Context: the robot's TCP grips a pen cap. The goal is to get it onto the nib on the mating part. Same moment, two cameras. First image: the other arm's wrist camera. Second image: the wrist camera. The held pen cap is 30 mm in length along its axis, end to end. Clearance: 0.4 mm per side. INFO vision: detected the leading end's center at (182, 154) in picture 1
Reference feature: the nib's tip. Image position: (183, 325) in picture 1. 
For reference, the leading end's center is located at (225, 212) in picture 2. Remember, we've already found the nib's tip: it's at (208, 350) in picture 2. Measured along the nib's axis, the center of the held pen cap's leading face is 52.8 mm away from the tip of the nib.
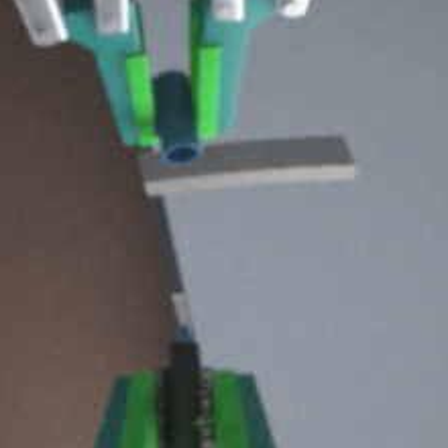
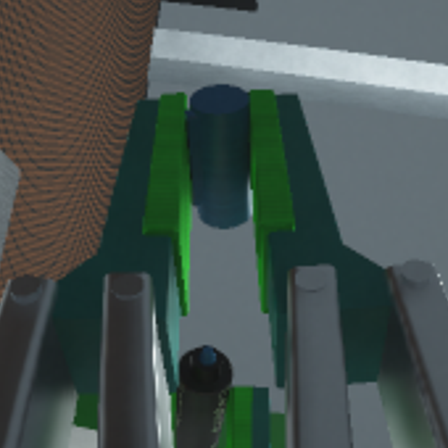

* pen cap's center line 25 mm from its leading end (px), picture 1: (172, 92)
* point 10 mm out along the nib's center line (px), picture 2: (211, 331)
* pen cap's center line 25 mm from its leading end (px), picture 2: (220, 118)
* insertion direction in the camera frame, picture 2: [-0.14, 0.77, 0.62]
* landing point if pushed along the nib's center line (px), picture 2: (207, 333)
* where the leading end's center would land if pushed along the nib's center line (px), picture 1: (183, 326)
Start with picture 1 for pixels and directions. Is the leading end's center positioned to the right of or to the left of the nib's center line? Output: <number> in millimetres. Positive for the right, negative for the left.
-0.1
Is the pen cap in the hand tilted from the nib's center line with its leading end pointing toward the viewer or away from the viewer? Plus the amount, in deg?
toward, 9°
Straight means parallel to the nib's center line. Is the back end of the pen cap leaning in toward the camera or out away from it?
away
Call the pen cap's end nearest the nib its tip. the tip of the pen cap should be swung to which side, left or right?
left
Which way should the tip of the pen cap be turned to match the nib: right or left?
Left
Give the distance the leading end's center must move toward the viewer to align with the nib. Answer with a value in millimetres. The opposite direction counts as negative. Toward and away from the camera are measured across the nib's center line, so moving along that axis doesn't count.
+5.4
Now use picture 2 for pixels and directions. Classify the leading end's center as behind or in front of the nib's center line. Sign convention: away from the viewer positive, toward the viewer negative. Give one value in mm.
+5.3
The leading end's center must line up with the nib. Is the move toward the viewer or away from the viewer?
toward
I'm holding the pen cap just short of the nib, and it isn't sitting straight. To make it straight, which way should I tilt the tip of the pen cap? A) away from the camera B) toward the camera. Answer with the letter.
A
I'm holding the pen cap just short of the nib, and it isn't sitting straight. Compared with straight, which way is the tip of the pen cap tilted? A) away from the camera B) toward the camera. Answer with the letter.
B
